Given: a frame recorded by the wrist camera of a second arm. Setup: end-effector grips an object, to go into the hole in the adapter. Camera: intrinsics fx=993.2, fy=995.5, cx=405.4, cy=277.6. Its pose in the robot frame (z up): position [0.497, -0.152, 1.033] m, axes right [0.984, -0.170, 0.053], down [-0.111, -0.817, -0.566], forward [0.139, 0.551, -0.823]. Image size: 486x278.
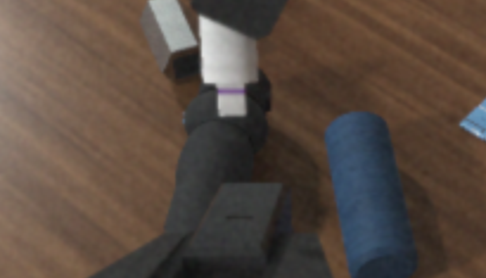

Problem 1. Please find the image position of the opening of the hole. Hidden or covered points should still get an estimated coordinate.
(239, 217)

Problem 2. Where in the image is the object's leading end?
(232, 115)

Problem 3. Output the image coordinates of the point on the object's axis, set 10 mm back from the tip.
(229, 48)

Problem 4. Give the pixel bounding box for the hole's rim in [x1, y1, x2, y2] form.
[226, 215, 253, 218]

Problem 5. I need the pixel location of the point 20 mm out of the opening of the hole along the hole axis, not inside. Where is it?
(231, 94)

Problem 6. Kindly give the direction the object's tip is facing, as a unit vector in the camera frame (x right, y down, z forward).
[0.00, 0.95, 0.31]

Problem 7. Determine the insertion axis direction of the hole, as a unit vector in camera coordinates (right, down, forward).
[0.00, 0.92, 0.40]

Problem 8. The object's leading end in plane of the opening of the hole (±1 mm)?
No

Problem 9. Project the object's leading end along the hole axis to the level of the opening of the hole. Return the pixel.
(239, 217)

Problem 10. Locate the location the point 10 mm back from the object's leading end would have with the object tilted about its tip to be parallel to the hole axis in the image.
(227, 49)

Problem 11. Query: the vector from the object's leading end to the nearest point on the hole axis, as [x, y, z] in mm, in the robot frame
[0.0, 0.0, 0.0]

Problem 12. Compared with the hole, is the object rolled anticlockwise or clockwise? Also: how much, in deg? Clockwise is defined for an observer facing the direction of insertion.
Hard to tell from this view: somewhere between 14.0 degrees clockwise and 28.0 degrees anticlockwise. I'd look again from closer, or from another side.

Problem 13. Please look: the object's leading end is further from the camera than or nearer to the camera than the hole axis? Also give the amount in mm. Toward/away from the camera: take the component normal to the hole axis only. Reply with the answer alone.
0.0 mm

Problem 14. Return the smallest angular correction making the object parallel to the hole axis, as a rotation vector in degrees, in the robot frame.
[5, -1, 0]
